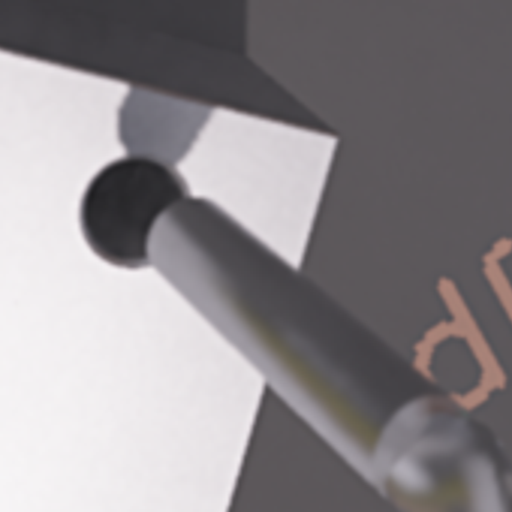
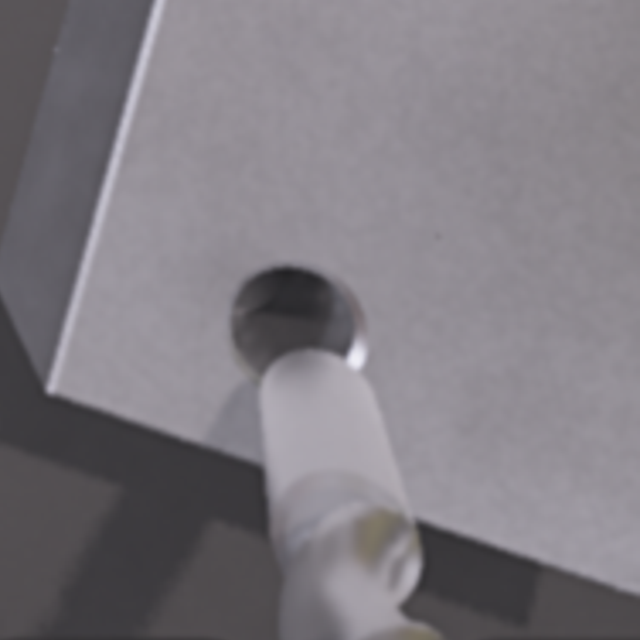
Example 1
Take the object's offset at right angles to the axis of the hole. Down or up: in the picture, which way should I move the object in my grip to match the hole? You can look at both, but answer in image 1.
down
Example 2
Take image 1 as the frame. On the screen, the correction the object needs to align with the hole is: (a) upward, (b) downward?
(b) downward
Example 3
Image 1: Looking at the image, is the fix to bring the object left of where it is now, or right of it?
The fix is to bring it left.
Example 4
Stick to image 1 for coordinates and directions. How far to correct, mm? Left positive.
1.5 mm
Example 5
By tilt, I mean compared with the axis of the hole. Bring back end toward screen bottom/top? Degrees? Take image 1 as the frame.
Toward screen top, 6.0°
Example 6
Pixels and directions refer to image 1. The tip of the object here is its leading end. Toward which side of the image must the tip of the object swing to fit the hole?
Right
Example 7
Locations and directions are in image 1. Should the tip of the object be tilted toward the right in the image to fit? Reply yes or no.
yes
